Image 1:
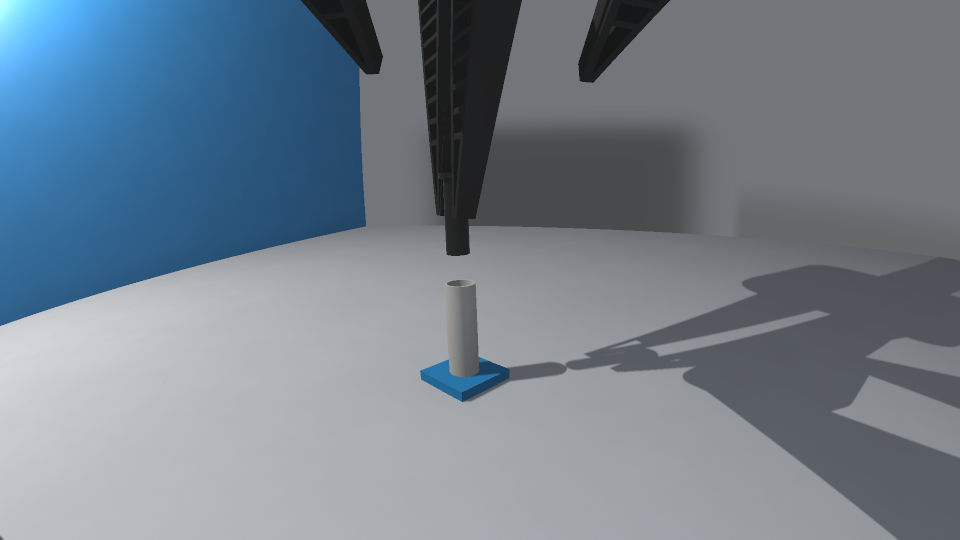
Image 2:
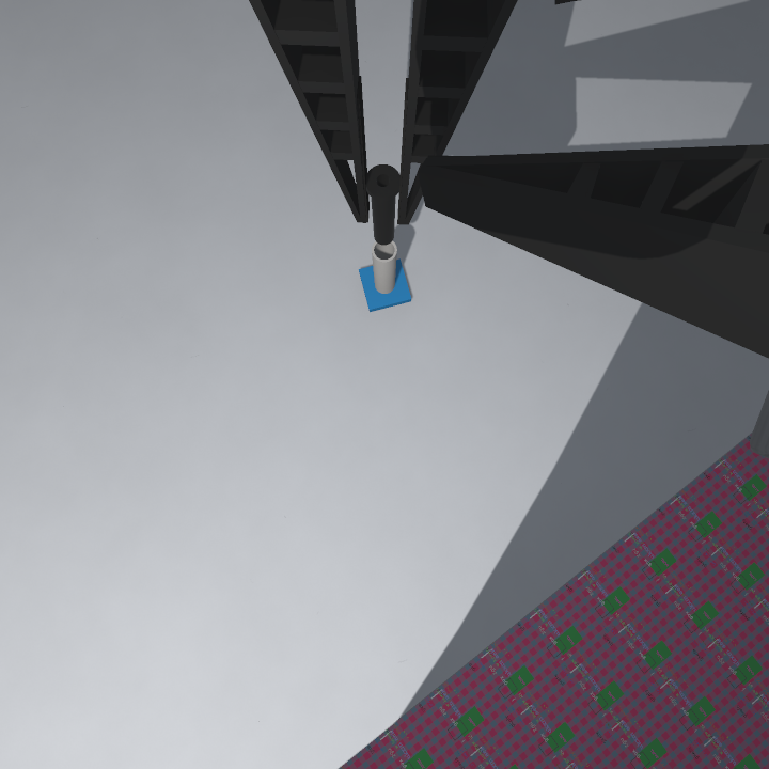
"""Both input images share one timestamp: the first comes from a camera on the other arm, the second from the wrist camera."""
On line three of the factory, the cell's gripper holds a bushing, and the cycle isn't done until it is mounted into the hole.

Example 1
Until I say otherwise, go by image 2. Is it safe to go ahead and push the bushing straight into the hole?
Yes. It's lined up and straight, so slide it straight in.
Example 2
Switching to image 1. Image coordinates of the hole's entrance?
(459, 283)
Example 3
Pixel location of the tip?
(458, 253)
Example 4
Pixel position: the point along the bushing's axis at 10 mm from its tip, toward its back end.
(457, 228)
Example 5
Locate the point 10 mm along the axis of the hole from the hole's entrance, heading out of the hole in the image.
(458, 258)
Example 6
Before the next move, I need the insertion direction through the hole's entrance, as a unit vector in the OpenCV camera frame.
[0.04, 0.97, 0.24]
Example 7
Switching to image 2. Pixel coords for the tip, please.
(384, 235)
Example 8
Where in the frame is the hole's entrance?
(384, 249)
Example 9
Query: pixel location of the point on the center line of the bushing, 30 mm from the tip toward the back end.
(383, 184)
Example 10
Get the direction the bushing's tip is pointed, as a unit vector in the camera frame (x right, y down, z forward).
[0.01, 0.10, 0.99]
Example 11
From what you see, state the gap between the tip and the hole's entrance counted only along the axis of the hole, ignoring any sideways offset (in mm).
11.9 mm
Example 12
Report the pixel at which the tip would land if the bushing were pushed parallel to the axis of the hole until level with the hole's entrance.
(384, 250)
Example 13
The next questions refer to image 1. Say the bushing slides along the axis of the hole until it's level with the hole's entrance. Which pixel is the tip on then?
(459, 283)
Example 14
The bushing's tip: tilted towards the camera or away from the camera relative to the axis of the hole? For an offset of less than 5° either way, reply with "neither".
neither
